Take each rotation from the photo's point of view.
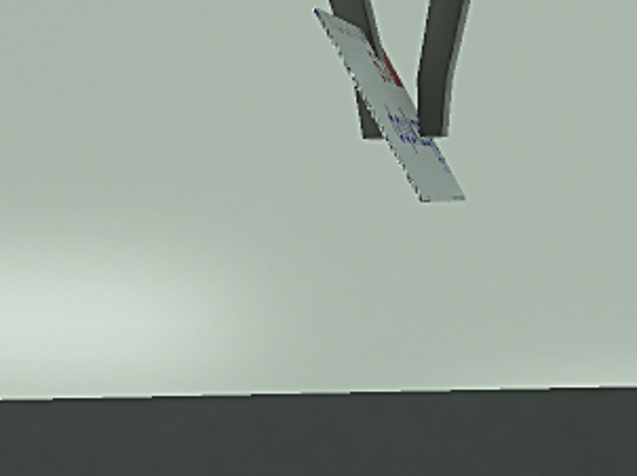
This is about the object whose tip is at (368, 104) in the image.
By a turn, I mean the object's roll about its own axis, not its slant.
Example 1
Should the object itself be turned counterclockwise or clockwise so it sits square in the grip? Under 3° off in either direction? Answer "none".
Clockwise
